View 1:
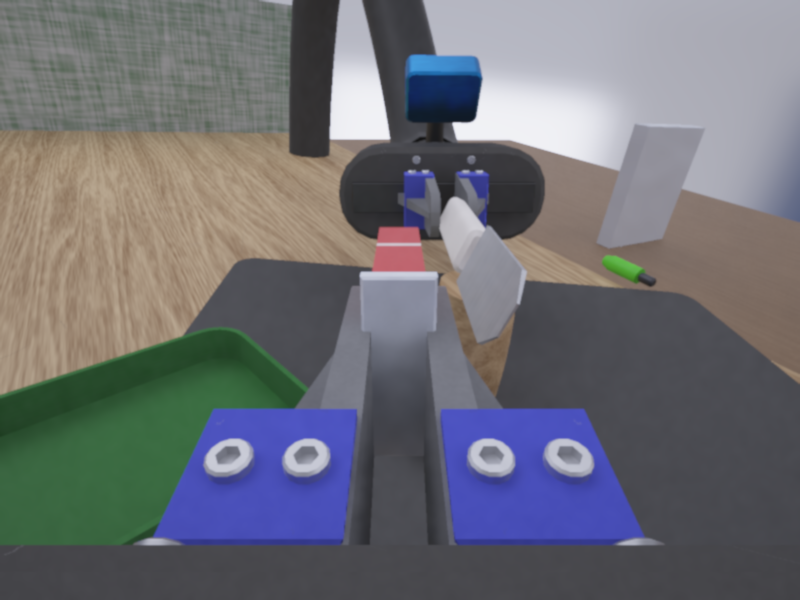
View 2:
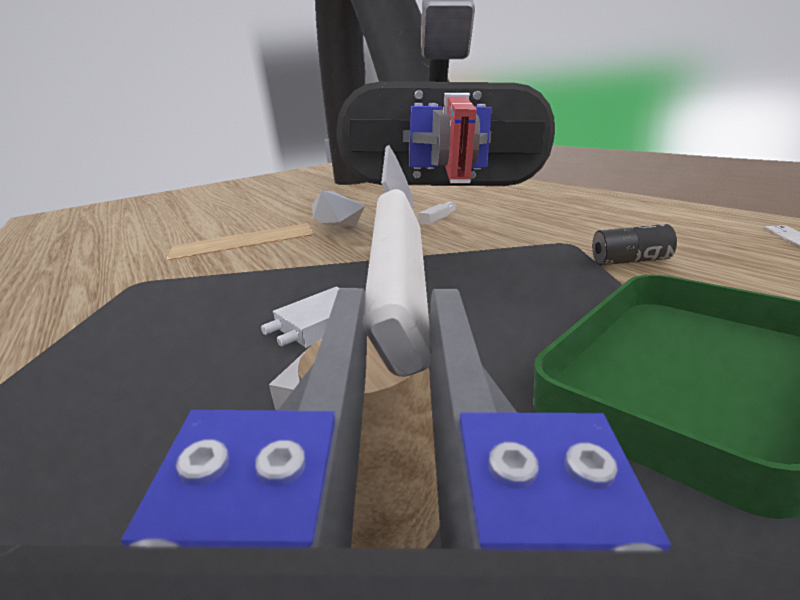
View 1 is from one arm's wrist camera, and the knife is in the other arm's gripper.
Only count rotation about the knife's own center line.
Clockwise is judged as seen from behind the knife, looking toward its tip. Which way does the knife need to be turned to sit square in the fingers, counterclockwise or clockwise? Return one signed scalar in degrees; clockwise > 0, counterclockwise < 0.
25
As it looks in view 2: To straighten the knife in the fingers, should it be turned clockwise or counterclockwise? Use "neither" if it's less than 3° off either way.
Clockwise
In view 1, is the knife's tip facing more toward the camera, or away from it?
Toward
